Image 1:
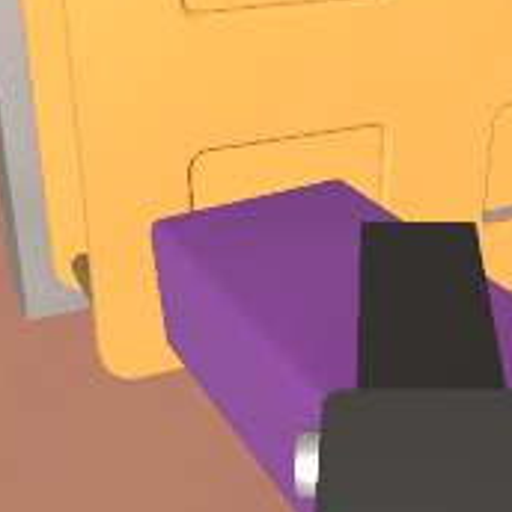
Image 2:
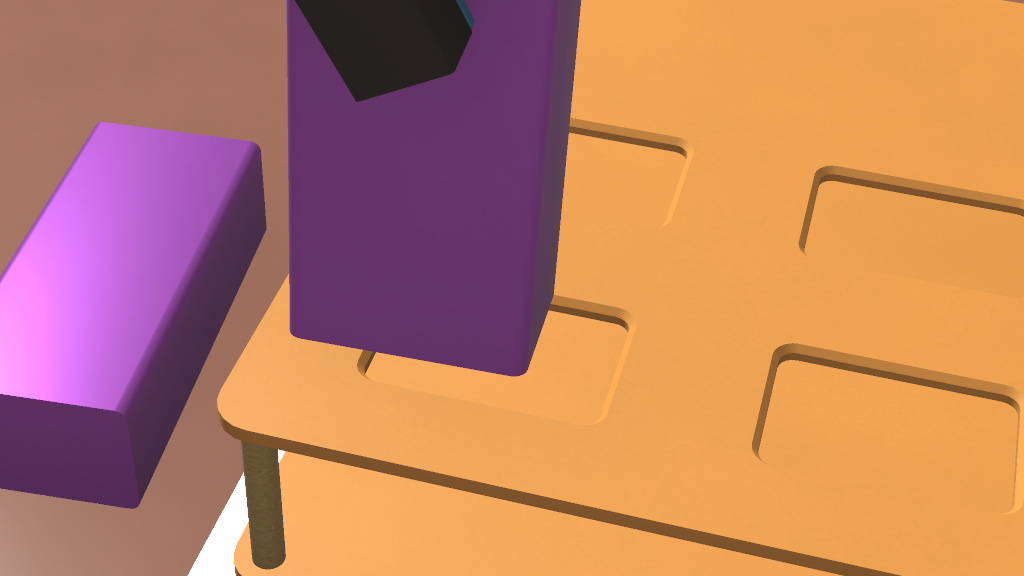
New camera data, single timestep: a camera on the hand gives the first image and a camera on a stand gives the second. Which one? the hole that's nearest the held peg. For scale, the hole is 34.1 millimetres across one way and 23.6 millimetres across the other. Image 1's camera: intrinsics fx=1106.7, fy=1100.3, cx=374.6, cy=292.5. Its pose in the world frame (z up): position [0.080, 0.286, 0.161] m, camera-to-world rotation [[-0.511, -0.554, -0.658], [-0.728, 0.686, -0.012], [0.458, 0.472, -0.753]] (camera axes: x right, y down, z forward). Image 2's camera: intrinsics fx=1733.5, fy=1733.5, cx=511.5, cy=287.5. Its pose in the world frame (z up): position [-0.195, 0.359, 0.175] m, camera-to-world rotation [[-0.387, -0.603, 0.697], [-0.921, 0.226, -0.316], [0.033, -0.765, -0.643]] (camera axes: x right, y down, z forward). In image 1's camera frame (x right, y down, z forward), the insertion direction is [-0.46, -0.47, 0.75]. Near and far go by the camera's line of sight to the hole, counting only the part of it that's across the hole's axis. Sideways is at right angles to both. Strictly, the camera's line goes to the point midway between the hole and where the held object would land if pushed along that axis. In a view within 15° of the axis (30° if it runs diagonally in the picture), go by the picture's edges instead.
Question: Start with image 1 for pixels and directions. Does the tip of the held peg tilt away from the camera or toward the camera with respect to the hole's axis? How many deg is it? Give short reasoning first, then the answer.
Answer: If it were straight, the held peg would be seen about 36° from end-on
It's seen about 31° from end-on
Its back end leans 36 - 31 = 5° toward the camera, so its tip points away from the camera
So: Away, 5 degrees

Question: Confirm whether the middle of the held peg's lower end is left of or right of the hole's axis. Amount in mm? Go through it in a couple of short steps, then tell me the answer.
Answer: Tip at (257, 263), hole at (293, 206)
Gap along the axis ≈ 7.6 mm
Pushed straight in, it lands at (240, 242)
Its miss has a component of 63.9 px left
Scale that way ≈ 6.01 px/mm
Offset = 63.9 / 6.01 = 10.6 mm
So: Left, 10.6 mm

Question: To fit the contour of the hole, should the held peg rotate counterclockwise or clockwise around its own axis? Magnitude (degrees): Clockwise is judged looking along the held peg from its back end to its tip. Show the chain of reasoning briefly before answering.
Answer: Across its tip, its midline runs from (158, 288) to (350, 240)
Matched to the hole, that would run from (157, 283) to (350, 244)
So it's rolled about 3° counterclockwise
So: Clockwise, 3 degrees
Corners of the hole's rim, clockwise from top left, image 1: (193, 156), (387, 126), (381, 249), (198, 287)
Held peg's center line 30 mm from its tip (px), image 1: (339, 339)
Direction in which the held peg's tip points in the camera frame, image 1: [-0.46, -0.37, 0.80]
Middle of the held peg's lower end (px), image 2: (424, 311)
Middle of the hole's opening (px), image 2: (499, 343)
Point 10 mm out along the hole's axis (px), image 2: (501, 290)
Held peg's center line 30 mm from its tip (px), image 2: (433, 121)
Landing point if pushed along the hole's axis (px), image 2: (424, 351)

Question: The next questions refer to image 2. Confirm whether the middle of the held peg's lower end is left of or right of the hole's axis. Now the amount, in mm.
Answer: Left, 10.6 mm
